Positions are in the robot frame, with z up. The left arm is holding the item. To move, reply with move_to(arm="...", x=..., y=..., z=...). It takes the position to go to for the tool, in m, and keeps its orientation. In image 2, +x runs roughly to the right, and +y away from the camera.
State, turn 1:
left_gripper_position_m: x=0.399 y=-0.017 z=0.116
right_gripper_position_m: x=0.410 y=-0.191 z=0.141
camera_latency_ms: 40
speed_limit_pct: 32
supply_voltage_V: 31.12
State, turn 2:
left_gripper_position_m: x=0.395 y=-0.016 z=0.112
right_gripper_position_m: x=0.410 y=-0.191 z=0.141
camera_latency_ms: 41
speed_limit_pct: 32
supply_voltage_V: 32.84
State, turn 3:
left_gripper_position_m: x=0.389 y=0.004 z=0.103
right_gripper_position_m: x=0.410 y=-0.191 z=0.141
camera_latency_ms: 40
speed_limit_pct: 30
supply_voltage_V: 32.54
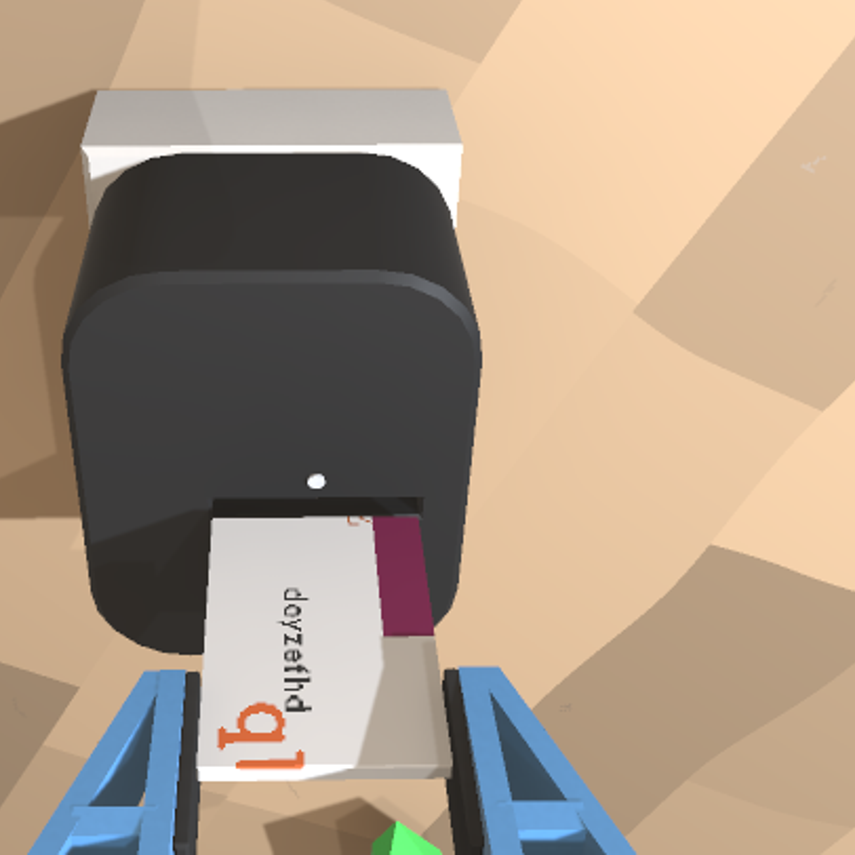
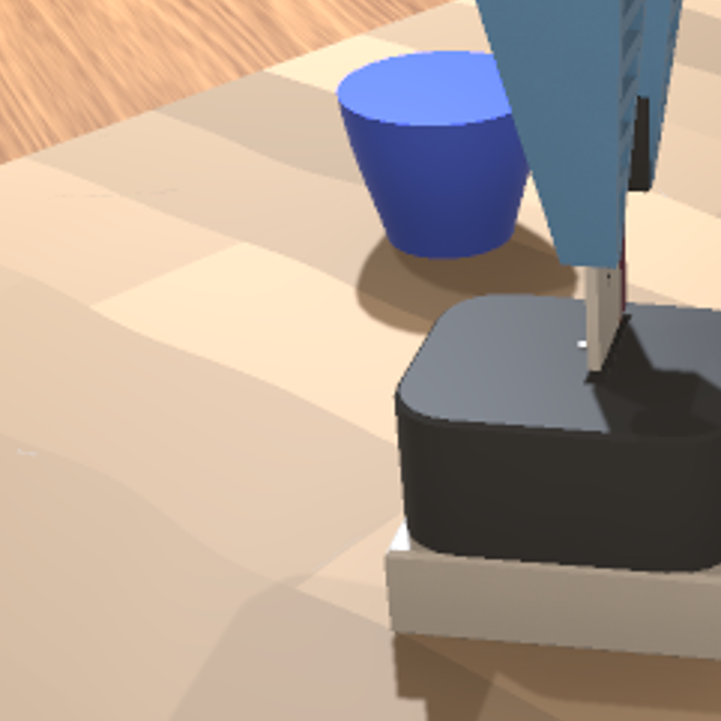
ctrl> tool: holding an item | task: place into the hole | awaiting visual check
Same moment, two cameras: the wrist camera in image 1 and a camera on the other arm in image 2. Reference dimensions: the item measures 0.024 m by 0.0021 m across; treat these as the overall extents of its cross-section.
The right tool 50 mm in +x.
move_to(arm="right", x=0.460, y=-0.191, z=0.141)
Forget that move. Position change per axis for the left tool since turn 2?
x=-0.006 y=0.020 z=-0.009
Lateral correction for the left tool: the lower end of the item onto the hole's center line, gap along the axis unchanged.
move_to(arm="left", x=0.389, y=0.004, z=0.103)
